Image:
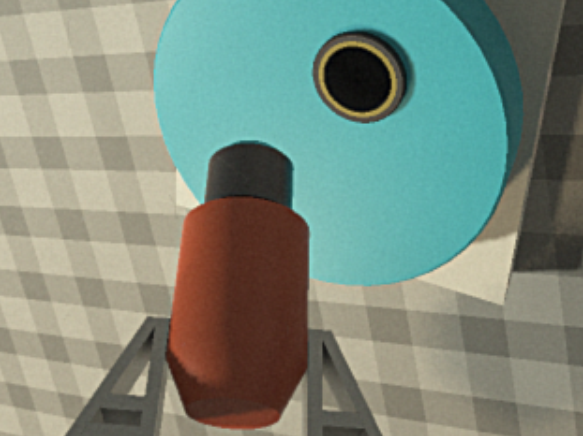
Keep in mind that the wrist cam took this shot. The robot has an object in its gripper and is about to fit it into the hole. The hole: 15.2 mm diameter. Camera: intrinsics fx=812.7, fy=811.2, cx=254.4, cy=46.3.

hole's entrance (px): (356, 79)
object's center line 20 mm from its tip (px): (243, 265)
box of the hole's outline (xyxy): [323, 45, 391, 112]
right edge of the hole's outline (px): (391, 86)
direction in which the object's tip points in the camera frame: [0.06, -0.75, 0.66]
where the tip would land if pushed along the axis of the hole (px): (333, 71)

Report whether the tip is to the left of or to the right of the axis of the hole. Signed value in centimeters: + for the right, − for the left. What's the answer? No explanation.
-0.52

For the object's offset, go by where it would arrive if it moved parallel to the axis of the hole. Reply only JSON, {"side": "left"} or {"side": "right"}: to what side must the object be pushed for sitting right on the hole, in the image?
{"side": "right"}

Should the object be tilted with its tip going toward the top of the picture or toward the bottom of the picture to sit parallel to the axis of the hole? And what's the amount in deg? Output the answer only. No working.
27° down

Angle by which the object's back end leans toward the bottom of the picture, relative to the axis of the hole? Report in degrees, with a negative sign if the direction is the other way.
27

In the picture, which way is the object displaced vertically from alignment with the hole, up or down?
Up

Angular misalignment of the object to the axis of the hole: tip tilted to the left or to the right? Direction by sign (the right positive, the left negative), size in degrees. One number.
-19

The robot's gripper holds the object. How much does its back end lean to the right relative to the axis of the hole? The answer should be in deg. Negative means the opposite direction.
19
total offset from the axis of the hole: 0.53 cm
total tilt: 34°
